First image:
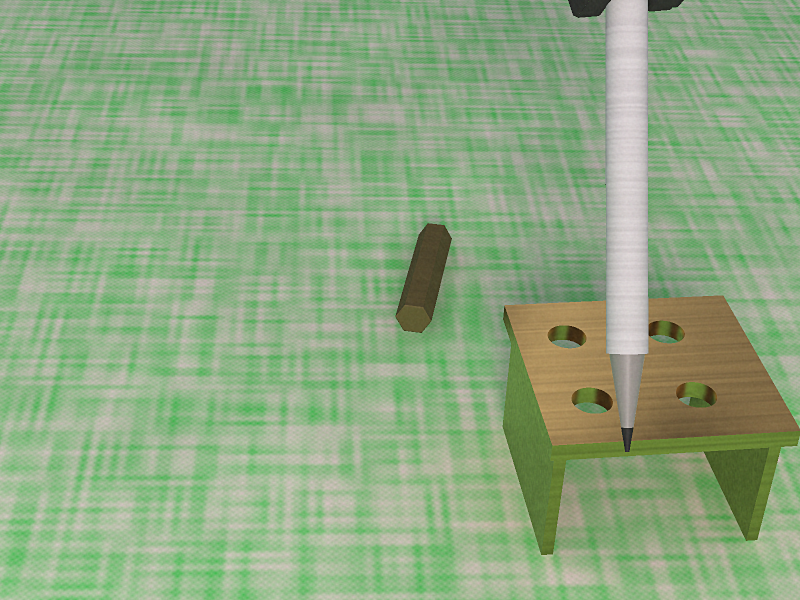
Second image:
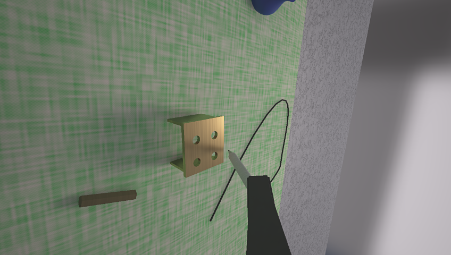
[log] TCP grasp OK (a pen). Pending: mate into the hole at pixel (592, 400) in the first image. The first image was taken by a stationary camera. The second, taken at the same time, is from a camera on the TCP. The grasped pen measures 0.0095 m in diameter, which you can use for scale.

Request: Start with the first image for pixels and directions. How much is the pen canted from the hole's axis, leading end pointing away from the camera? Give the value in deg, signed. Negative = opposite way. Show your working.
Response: If it were straight, the pen would be seen about 50° from end-on
It's seen about 83° from end-on
Its tail end leans 83 - 50 = 33° away from the camera, so its leading end points toward the camera
=> -33
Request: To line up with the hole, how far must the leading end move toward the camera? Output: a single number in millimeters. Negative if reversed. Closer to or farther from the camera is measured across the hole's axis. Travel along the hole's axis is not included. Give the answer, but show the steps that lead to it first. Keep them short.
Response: The first image: leading end at (627, 451), hole at (592, 400)
The second image: leading end at (228, 150), hole at (214, 156)
Let g be the gap along the axis, d the offset away from the first image's camera, and s the offset to the right in the first image
s ≈ 9.9 mm
In the first image it looks -10.3 mm out along the axis: 0.79 g + 0.61 d - 0.01 s = -10.3
In the second image it looks 13.4 mm out along the axis: 0.73 g - 0.67 d - 0.14 s = 13.4
Solving: g = 2.2 mm, d = -19.6 mm
=> -19.6
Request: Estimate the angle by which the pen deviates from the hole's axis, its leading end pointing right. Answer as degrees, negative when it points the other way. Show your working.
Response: Leading end at (627, 451)
50 mm back along its center line: (626, 232)
If it were straight, that would be at (659, 268)
The difference has a component of 37.3 px left
At about 4.67 px/mm, that's 37.3 / 4.67 = 8.0 mm
Its tail end leans asin(8.0 / 50) = 9° that way, so its leading end points right
=> 9
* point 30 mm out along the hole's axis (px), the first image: (607, 298)
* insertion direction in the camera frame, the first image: [-0.04, 0.82, 0.57]
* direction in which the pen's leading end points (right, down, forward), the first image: [0.00, 1.00, 0.01]
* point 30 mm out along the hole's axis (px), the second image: (232, 163)
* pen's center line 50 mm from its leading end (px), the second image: (238, 165)
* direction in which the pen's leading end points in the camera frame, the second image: [-0.19, -0.21, 0.96]
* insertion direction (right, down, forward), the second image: [-0.71, -0.18, 0.68]
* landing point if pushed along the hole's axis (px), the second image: (227, 149)
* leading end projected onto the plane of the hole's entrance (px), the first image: (625, 459)
